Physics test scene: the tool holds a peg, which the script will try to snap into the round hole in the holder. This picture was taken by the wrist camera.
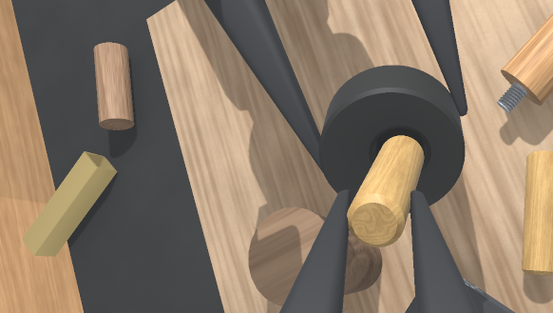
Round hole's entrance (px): (399, 154)
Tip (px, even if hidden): (402, 155)
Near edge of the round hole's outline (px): (400, 130)
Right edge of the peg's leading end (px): (419, 156)
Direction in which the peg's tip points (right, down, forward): [0.20, -0.40, 0.89]
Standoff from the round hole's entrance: 3.5 mm
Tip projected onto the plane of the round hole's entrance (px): (402, 151)

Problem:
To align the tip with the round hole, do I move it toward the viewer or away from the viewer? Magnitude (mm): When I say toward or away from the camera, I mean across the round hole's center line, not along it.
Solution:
Away, 1.3 mm

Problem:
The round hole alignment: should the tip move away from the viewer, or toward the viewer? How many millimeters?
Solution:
Away, 1.3 mm

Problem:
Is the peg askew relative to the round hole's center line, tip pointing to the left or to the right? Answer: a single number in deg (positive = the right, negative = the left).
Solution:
7

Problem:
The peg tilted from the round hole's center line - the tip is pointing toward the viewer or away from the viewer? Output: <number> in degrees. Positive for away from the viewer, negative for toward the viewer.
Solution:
12

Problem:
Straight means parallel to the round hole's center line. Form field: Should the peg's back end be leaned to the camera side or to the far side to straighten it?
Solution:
The back end should be leaned 12° to the far side.

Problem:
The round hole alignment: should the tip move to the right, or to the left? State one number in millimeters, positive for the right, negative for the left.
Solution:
-1.0
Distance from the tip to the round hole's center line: 1.6 mm
